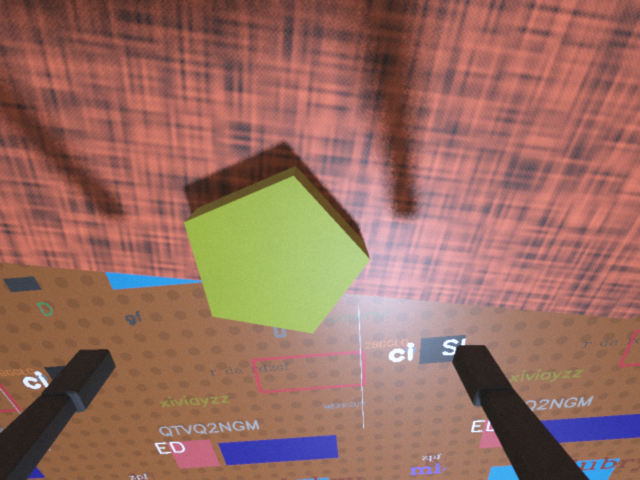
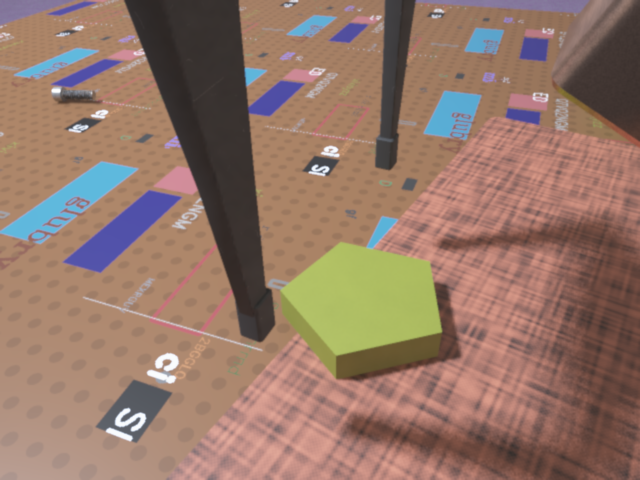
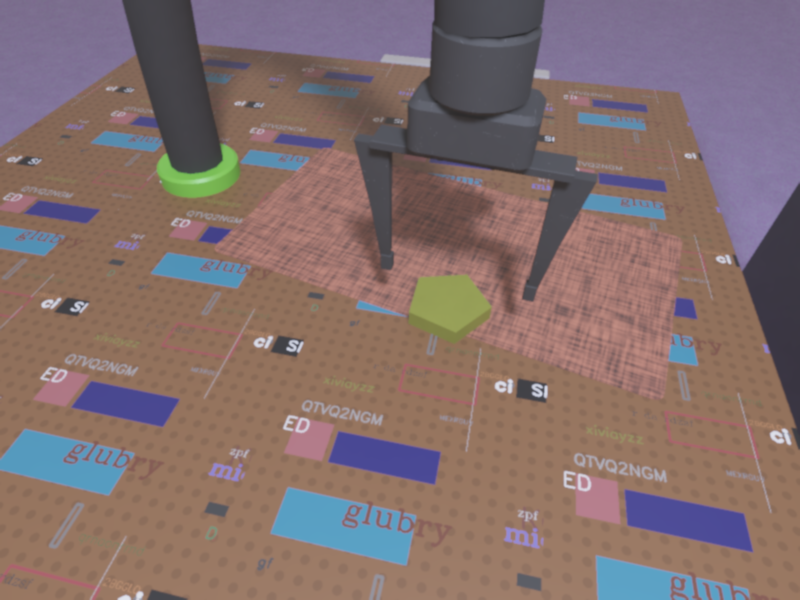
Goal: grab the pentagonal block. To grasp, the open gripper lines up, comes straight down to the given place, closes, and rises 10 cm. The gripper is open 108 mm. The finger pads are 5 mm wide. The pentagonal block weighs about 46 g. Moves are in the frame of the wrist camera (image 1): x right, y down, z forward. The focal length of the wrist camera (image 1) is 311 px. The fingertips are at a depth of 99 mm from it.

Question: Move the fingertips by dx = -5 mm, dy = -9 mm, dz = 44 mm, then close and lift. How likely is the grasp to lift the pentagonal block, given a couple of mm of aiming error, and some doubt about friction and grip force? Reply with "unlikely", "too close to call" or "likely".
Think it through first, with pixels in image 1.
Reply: Open fingertips: (167, 301) and (403, 299)
Their height above the table: 6 mm
Way in: clear.
The fingers overlap it by 9 mm from their tips.
Width at the pads: 51 mm
Once gripped, the pads press on it about 20° from head-on.
Weight: about 46 g
Center of mass: (277, 257), 24 mm horizontally from the middle of where it's gripped
The pads can hold that.
Answer: likely

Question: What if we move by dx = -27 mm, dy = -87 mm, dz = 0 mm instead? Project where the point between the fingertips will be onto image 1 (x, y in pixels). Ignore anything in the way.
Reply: (201, 82)

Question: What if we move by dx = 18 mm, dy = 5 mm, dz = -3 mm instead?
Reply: (342, 377)
